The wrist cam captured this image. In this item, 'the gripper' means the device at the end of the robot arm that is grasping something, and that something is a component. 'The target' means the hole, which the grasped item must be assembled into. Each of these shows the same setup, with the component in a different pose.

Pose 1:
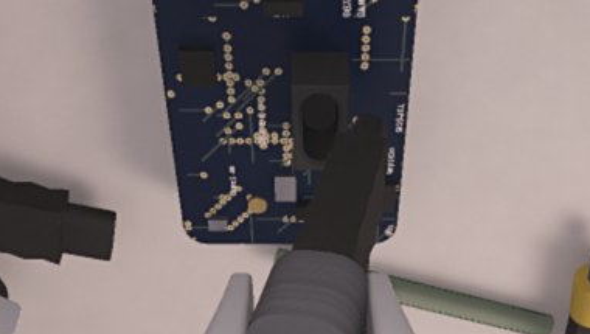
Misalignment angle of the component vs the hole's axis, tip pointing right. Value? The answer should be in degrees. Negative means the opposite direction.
+11
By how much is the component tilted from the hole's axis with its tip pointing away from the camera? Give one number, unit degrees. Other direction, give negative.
+7
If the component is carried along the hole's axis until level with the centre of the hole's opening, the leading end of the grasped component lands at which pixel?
(368, 135)

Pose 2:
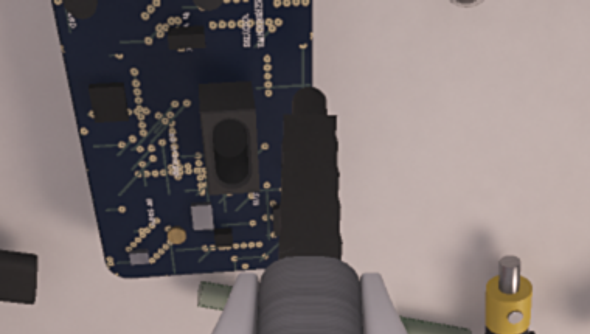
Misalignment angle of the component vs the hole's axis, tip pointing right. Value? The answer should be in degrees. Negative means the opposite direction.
+7
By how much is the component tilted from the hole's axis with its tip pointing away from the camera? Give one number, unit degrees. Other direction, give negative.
-3
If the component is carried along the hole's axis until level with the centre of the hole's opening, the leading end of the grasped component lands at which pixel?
(304, 98)

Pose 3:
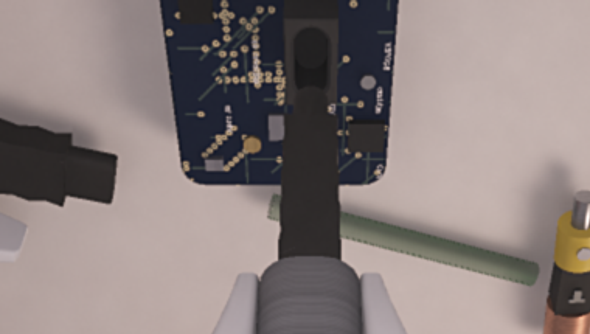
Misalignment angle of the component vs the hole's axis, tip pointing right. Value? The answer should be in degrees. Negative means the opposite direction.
0
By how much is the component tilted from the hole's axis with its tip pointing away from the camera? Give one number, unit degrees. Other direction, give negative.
0
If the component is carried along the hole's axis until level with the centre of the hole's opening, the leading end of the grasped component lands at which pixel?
(310, 64)

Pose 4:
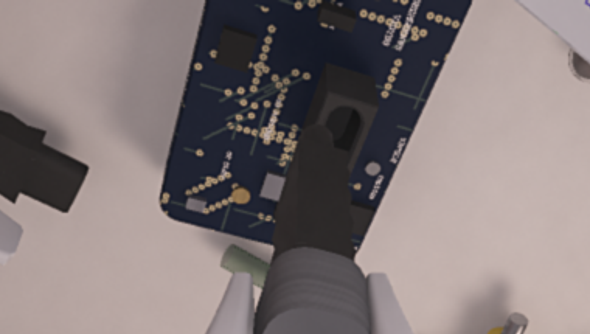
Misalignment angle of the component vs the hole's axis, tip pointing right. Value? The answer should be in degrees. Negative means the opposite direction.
+1
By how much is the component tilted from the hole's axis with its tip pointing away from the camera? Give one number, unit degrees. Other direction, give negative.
+7
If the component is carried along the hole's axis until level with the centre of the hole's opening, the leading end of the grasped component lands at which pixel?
(309, 129)

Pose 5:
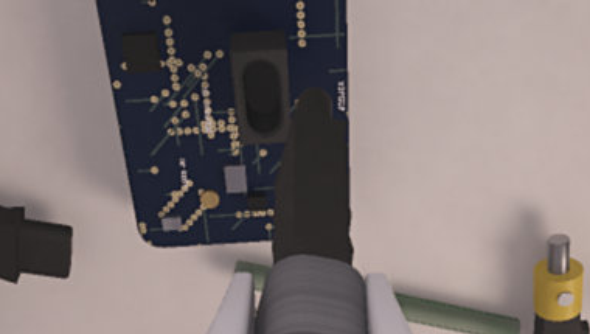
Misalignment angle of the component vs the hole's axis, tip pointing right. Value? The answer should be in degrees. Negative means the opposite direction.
+4
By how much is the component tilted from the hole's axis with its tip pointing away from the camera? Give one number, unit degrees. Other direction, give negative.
-10
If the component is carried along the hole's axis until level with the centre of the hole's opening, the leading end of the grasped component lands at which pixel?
(306, 97)

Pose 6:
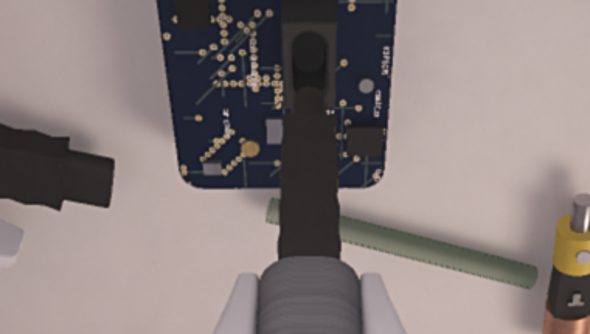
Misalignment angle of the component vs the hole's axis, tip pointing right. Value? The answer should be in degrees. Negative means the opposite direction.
0
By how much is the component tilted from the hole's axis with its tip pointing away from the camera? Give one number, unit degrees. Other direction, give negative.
0
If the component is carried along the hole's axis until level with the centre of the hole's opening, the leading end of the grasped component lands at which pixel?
(308, 67)

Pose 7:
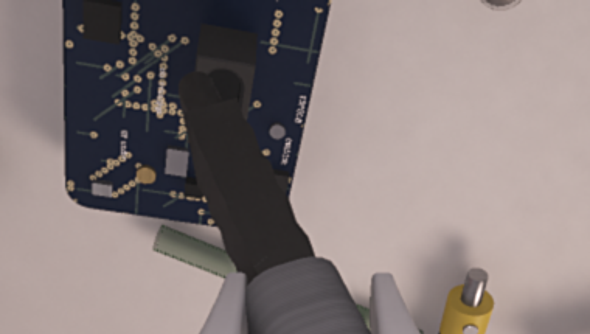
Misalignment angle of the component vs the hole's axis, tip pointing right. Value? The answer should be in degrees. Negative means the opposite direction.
-21
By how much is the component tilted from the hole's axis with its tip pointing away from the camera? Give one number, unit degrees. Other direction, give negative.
-3
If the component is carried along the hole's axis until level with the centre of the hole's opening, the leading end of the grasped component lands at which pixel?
(200, 84)

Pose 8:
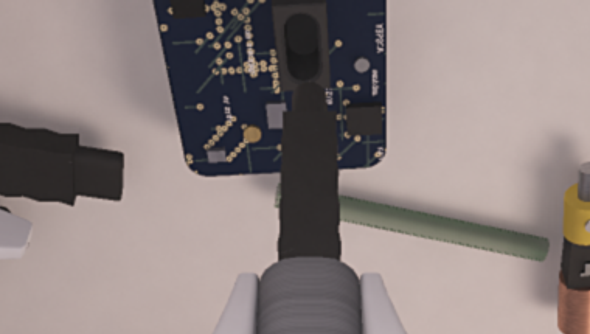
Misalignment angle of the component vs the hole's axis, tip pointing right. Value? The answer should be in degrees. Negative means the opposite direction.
0
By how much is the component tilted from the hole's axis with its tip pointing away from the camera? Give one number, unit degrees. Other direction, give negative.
-1
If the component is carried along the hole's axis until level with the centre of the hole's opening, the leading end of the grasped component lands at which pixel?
(309, 48)
